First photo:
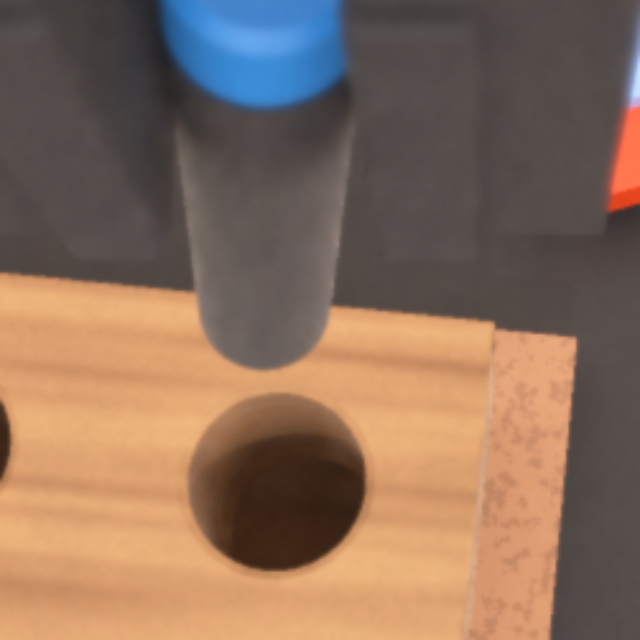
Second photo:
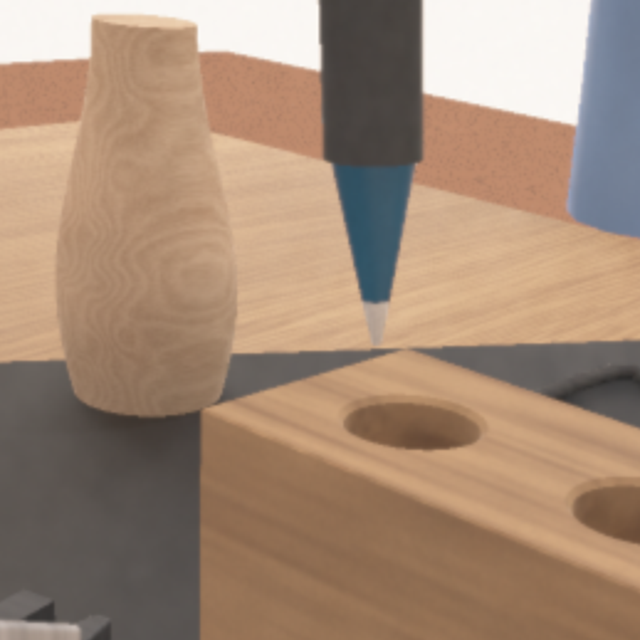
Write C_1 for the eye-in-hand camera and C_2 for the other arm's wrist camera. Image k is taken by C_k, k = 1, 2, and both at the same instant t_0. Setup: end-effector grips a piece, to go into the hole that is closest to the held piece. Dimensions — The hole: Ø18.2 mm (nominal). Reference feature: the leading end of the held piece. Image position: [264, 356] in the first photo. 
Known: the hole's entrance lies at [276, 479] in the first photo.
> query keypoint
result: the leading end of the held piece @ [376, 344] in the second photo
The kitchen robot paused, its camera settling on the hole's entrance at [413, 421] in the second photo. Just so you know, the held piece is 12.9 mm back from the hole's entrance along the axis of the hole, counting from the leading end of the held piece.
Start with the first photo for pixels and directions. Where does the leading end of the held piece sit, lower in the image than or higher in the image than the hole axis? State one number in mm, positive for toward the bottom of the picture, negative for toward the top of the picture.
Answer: -10.1
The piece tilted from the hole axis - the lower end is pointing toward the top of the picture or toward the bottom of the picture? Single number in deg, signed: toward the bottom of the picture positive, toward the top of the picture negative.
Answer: 0
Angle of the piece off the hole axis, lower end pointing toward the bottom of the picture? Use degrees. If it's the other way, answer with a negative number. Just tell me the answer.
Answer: 0
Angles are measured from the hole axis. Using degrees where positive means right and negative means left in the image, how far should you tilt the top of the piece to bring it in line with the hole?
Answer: -5°
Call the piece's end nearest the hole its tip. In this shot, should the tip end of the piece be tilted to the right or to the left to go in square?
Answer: It should be tilted to the right.
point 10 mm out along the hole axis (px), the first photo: [267, 464]
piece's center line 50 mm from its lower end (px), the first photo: [264, 222]
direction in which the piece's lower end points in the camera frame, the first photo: [-0.09, 0.29, 0.95]
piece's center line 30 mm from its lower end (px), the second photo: [372, 84]
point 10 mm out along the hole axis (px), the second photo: [418, 348]
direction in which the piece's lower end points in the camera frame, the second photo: [-0.01, 0.91, 0.42]
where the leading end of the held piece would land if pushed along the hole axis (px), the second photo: [370, 442]
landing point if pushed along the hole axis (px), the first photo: [275, 381]
